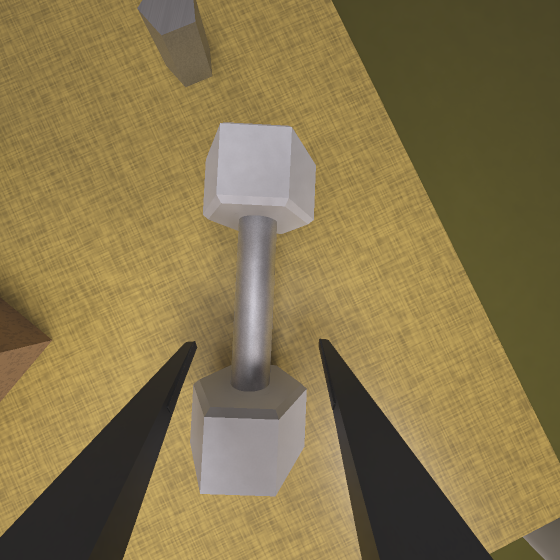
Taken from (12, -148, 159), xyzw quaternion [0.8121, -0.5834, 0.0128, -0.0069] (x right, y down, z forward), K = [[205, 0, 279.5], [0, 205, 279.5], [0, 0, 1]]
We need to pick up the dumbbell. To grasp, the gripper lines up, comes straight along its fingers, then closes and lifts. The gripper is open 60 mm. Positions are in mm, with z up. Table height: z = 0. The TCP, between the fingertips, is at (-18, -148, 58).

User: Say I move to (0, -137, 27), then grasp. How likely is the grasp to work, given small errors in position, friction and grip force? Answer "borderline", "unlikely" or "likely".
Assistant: borderline

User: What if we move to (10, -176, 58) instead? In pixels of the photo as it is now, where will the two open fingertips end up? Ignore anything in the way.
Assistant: (269, 307) and (389, 306)

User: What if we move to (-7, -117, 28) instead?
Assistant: (174, 297) and (268, 296)

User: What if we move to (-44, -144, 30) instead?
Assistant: (194, 368) and (291, 366)

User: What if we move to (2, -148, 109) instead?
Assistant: (140, 324) and (386, 320)
